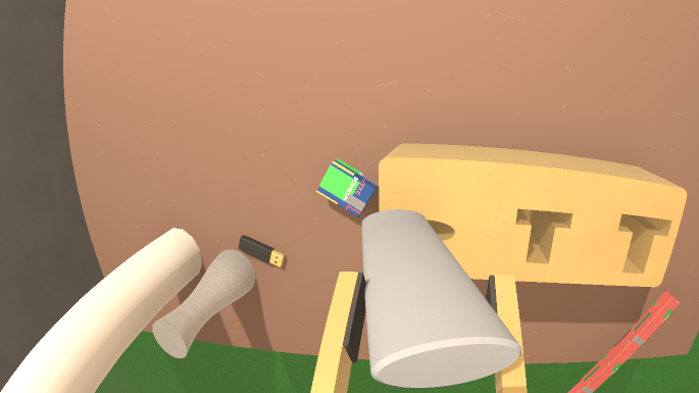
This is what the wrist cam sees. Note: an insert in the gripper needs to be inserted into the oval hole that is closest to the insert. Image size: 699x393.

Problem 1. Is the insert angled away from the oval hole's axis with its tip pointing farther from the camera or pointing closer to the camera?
farther
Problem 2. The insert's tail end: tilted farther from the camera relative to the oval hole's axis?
no
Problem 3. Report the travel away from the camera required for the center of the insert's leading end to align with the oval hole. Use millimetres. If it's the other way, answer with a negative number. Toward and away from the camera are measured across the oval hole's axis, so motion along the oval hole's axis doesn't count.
3.1
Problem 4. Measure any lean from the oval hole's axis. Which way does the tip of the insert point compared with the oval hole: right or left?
Left
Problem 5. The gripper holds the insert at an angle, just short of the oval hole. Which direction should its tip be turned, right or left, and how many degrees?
Right, 12 degrees
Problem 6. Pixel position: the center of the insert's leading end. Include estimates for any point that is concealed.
(393, 220)
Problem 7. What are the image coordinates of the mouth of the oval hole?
(424, 231)
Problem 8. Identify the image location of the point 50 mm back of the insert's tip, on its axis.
(404, 248)
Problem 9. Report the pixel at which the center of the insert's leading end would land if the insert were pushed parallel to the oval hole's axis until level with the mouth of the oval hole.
(395, 216)
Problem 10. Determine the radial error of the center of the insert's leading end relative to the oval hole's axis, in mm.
19.4 mm
